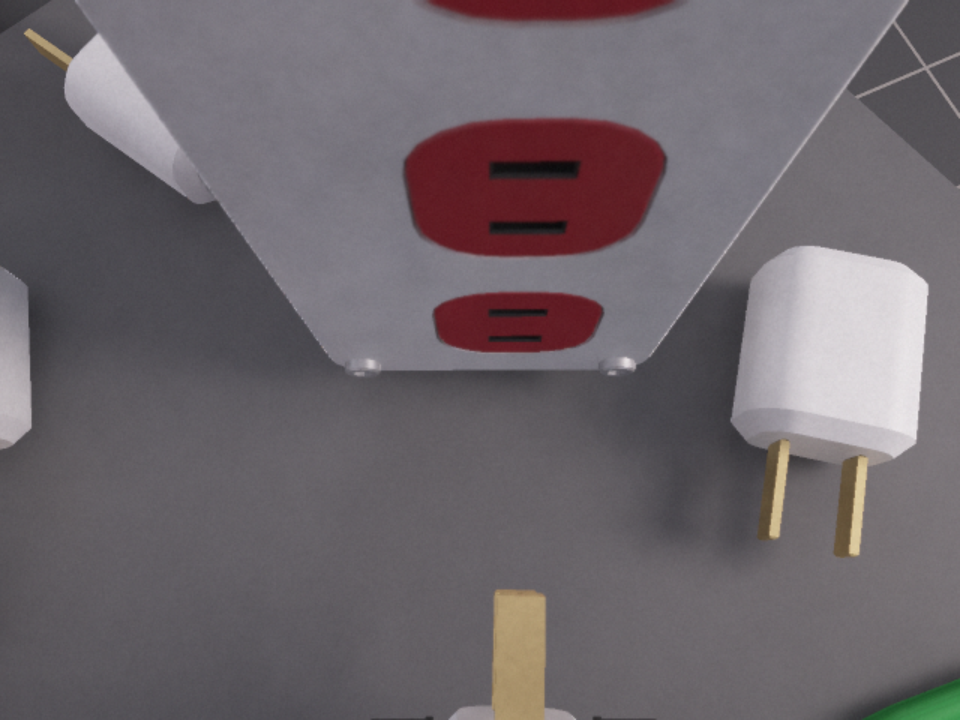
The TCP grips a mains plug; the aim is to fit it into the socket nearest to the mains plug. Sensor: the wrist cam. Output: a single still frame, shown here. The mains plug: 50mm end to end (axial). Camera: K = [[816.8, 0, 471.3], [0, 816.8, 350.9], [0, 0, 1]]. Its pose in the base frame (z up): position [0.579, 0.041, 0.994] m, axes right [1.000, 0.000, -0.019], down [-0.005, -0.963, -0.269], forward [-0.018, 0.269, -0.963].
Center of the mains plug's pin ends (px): (518, 591)
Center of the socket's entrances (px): (516, 326)
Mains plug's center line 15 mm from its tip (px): (516, 707)
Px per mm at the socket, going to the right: 6.8
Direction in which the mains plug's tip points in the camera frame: [0.03, -0.97, 0.25]
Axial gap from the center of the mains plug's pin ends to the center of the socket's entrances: 37.5 mm
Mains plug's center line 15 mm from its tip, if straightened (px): (520, 707)
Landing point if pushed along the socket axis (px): (514, 333)
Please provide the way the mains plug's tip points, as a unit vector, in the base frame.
[0.03, 1.00, 0.02]
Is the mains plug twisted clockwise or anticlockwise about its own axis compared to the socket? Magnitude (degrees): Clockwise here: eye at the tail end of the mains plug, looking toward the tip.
Clockwise, 1 degree
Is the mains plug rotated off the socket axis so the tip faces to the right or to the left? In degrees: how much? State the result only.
Right, 2 degrees
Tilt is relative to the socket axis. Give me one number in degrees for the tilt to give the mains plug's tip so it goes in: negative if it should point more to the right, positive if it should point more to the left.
+2°
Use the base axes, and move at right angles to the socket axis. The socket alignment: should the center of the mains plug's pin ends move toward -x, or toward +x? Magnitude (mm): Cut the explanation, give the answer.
+x, 0.2 mm
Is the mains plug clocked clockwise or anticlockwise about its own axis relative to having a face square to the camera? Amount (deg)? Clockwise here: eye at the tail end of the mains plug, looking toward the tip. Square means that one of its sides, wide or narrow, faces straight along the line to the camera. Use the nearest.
Clockwise, 3 degrees
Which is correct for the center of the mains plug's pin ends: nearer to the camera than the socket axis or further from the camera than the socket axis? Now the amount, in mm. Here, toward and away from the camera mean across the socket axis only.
Further, 3.6 mm
